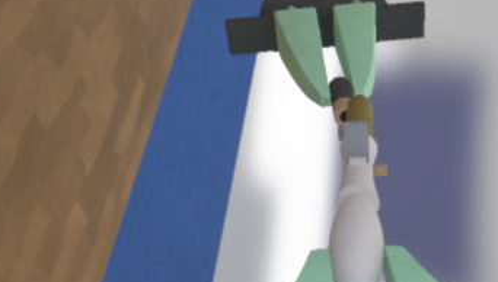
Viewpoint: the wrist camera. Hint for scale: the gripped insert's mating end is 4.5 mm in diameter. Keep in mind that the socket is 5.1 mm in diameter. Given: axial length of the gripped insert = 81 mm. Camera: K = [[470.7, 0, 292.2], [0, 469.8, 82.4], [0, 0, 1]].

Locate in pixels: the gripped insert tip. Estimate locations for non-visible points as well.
(359, 99)
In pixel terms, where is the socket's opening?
(346, 116)
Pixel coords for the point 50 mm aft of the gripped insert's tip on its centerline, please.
(357, 193)
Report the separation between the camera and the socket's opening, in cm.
16.3 cm
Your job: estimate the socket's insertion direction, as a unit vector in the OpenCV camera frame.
[-0.02, -0.43, 0.90]
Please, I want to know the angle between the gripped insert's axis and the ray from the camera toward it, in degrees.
27 degrees
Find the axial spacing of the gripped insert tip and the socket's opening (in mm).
0 mm
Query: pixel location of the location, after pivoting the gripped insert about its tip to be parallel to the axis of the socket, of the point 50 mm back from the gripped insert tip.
(390, 195)
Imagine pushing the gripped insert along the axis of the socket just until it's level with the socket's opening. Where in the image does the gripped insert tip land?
(359, 99)
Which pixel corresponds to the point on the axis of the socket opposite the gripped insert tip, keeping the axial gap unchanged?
(346, 117)
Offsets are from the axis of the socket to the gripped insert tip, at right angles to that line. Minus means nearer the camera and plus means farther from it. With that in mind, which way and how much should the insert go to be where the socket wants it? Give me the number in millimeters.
+5 mm
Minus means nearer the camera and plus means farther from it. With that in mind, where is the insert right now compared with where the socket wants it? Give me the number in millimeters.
-5 mm
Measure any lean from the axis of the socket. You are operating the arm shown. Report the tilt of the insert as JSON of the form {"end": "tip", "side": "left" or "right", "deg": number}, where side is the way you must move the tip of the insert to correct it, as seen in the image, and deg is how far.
{"end": "tip", "side": "left", "deg": 9}
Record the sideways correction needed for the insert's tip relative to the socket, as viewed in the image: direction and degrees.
Left, 9°
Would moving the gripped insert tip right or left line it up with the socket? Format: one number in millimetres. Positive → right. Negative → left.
-6
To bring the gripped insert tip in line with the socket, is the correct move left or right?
left
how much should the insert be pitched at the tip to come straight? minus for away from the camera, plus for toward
+3°
